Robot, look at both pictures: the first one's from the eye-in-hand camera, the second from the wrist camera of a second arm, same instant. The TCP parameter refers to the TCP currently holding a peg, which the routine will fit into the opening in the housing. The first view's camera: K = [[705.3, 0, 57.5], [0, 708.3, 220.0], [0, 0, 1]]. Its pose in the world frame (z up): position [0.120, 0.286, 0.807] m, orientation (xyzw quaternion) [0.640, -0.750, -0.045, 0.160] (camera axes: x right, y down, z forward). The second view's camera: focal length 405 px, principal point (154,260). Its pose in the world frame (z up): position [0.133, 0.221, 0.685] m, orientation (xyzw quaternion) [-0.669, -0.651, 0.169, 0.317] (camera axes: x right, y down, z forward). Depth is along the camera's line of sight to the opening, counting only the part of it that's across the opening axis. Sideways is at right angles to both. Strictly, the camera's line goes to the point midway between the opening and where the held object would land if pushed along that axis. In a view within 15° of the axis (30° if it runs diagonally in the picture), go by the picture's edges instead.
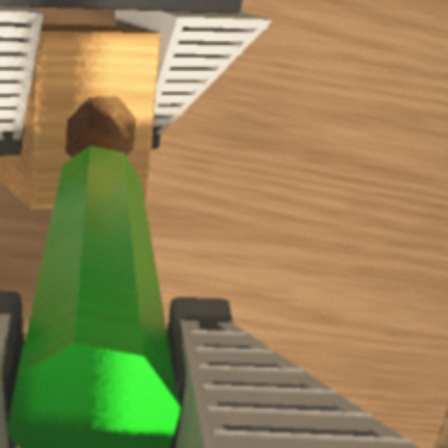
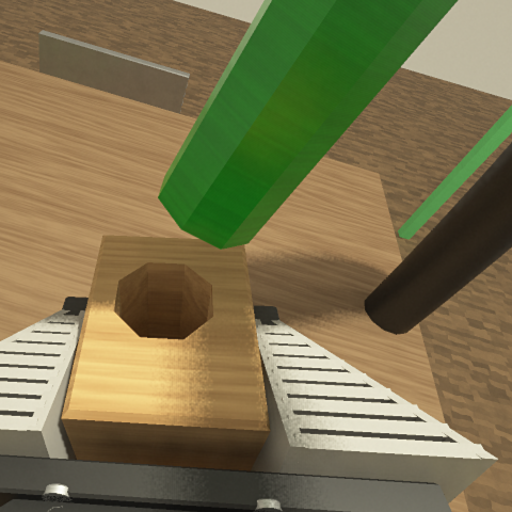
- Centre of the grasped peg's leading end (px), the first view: (98,187)
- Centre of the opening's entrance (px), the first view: (101,134)
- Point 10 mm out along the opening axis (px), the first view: (116,142)
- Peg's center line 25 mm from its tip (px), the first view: (97,219)
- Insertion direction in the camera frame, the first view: [-0.36, -0.31, 0.88]
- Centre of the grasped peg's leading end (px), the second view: (205,209)
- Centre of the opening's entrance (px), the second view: (164,297)
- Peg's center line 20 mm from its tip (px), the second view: (262,128)
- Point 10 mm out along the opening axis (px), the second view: (165,266)
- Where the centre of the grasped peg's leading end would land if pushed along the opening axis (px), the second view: (199,266)
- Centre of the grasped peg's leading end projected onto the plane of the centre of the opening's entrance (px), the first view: (73,170)
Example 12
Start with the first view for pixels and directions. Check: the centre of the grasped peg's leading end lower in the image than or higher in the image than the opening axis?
Lower
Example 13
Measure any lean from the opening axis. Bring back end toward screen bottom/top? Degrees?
Toward screen top, 13°
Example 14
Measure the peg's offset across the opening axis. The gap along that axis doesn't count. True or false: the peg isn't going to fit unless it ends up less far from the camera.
False
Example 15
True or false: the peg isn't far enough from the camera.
True
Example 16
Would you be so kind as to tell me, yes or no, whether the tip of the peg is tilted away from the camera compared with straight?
Yes
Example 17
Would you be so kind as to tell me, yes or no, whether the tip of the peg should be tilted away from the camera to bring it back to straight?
No
